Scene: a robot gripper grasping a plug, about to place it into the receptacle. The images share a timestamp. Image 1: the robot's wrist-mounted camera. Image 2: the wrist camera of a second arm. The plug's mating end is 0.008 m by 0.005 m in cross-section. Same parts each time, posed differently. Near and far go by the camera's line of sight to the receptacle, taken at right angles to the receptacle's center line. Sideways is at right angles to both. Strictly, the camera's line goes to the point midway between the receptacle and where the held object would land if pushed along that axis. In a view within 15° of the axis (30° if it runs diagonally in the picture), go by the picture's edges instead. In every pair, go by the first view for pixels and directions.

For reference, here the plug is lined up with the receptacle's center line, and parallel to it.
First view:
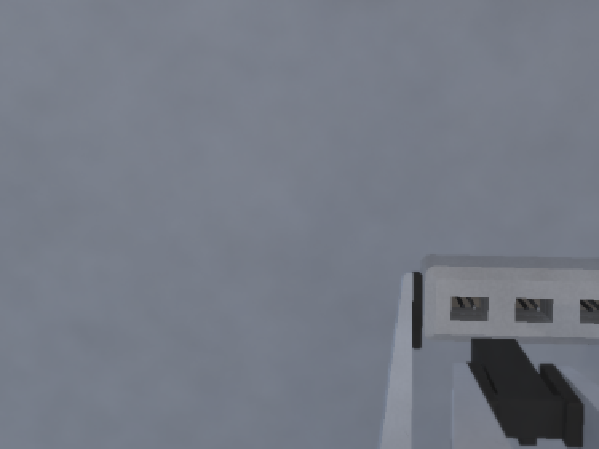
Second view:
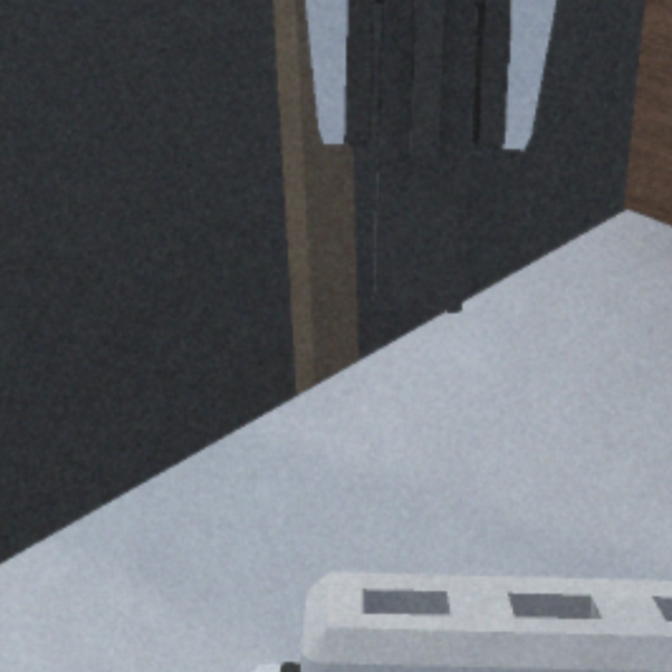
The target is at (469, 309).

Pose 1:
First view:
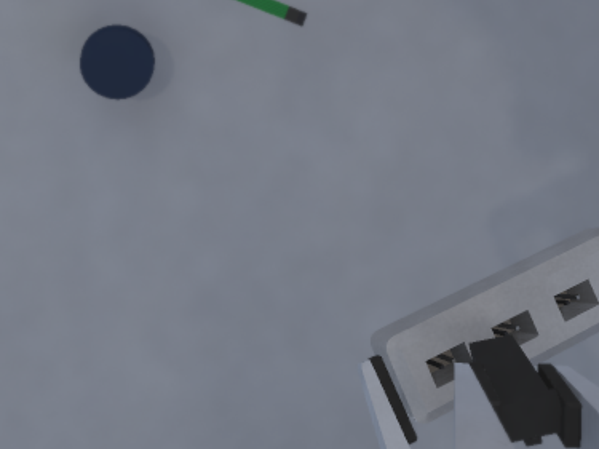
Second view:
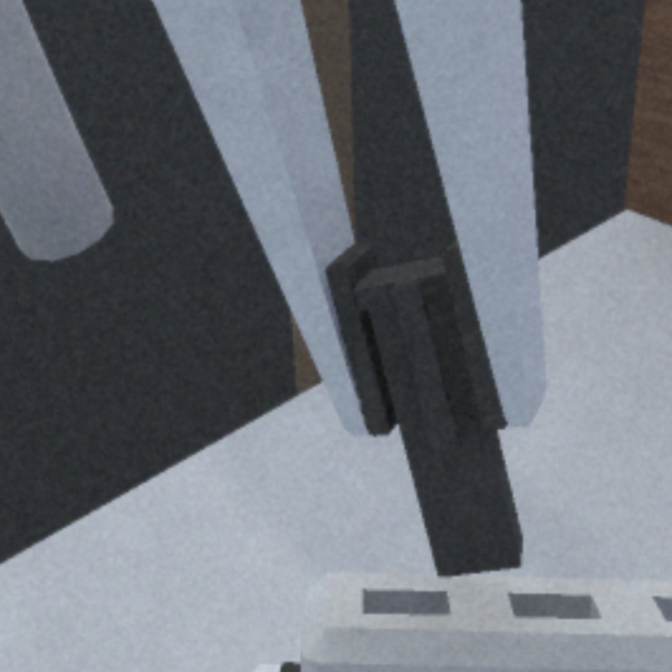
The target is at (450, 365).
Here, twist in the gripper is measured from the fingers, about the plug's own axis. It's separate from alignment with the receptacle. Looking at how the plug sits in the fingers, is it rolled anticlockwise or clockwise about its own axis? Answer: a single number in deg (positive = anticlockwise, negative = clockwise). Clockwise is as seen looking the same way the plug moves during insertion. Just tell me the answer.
13
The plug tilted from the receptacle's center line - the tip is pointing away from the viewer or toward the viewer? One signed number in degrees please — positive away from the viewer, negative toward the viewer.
8
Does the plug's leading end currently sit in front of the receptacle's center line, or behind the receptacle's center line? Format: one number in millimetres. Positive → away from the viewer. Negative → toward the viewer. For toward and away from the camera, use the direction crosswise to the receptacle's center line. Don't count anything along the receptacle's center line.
5
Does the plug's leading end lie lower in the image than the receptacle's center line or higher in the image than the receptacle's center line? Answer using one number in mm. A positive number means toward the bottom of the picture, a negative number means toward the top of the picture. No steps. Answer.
-5

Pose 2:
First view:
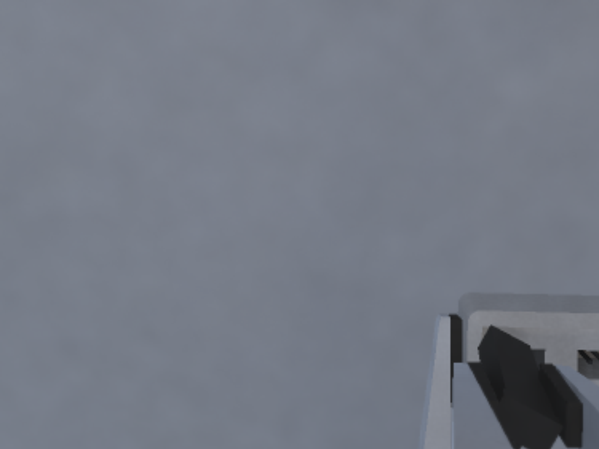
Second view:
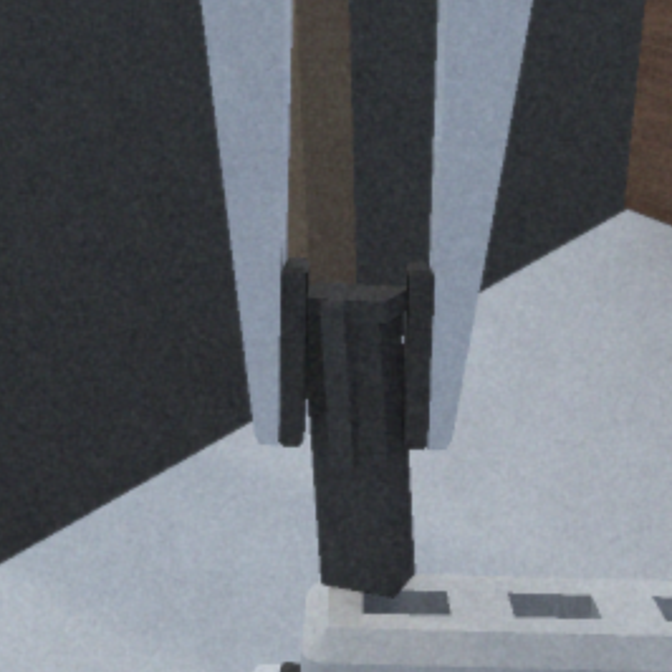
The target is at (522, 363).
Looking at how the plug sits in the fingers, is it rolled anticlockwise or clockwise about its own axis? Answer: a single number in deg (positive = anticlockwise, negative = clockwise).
-26
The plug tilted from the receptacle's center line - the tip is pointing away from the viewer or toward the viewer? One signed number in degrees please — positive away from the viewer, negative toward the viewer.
-1
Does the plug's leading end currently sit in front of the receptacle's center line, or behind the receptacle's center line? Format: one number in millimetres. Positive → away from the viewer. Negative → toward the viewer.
-5
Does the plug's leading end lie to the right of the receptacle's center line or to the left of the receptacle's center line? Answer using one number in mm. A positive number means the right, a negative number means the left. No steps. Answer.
-1

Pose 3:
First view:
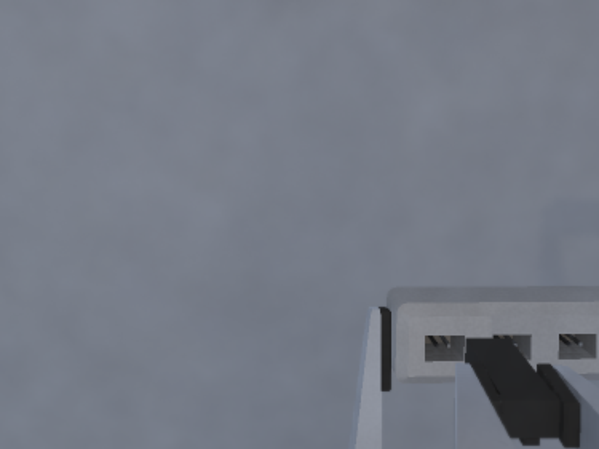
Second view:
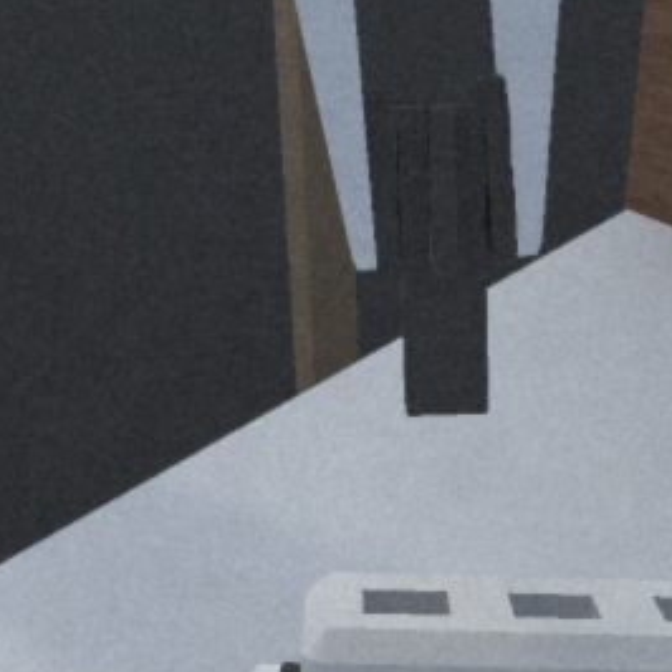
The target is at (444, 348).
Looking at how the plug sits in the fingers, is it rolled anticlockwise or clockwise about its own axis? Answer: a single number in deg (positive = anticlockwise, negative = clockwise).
0
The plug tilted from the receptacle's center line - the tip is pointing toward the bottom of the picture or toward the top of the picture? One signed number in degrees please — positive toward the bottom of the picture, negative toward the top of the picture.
0
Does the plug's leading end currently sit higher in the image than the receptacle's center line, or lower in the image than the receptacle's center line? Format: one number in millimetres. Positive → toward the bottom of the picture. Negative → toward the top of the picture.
-5
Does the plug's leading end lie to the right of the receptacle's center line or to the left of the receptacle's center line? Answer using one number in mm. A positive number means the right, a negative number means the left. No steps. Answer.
4

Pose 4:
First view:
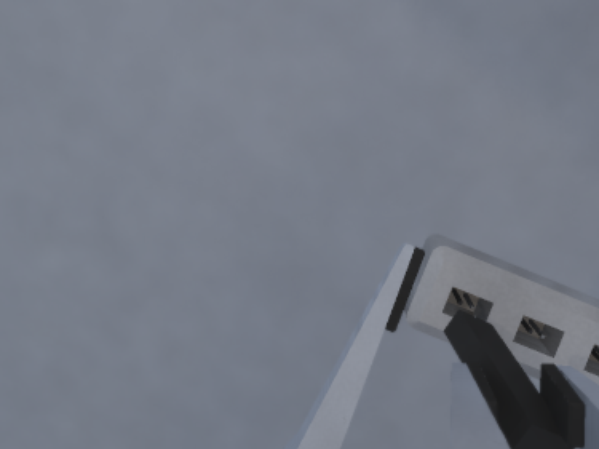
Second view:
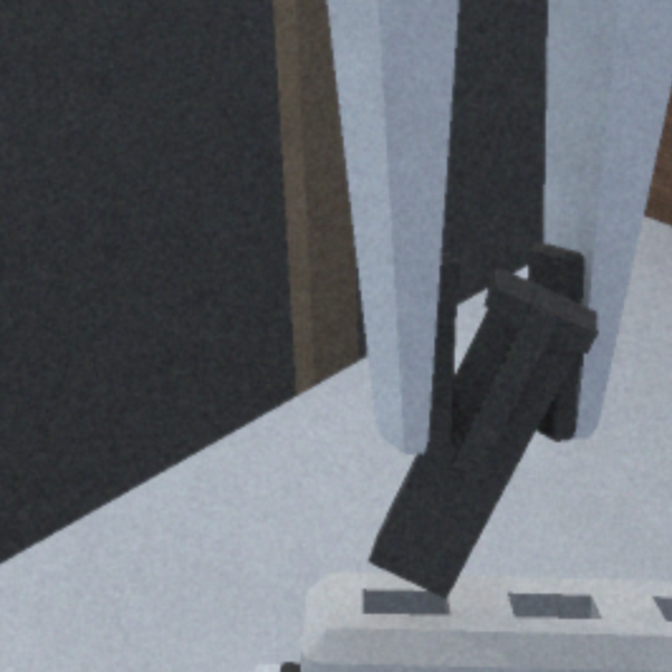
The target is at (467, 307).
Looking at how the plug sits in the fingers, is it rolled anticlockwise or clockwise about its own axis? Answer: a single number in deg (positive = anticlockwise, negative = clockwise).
-32
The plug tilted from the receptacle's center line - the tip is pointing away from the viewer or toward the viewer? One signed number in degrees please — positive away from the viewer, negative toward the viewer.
-24
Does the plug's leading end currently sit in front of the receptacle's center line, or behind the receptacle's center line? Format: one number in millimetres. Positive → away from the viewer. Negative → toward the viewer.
2
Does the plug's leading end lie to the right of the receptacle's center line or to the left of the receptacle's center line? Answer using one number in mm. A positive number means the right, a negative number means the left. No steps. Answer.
-2

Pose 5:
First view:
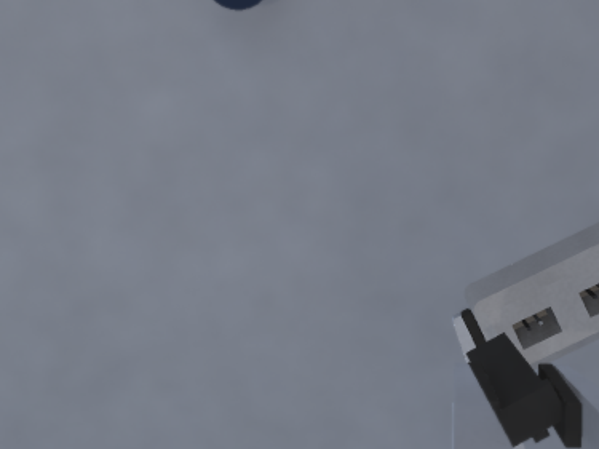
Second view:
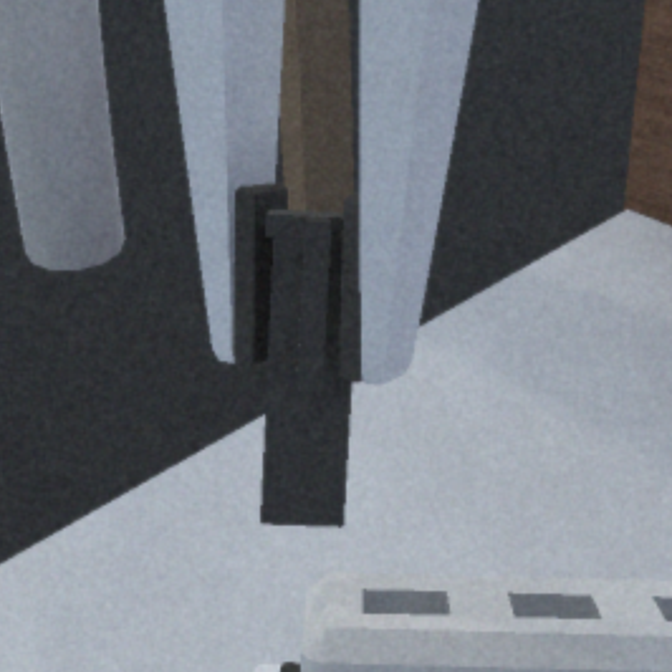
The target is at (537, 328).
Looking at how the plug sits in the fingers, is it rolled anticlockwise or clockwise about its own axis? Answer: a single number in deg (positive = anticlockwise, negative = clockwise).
30
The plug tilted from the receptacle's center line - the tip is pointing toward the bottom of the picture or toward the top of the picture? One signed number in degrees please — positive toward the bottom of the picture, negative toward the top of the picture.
2
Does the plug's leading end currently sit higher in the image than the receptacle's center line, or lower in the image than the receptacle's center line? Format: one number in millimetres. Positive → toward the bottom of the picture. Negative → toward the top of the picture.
3
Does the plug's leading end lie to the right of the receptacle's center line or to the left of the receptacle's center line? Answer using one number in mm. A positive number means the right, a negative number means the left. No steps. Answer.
-10
